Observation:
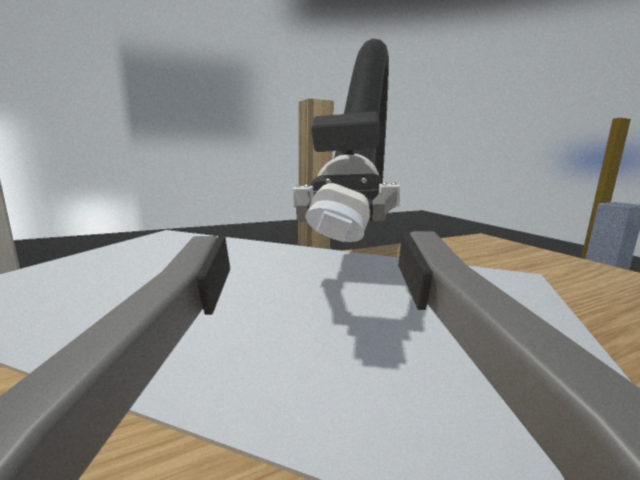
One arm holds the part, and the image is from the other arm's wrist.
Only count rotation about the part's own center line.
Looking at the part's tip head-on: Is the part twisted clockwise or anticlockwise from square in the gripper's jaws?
clockwise
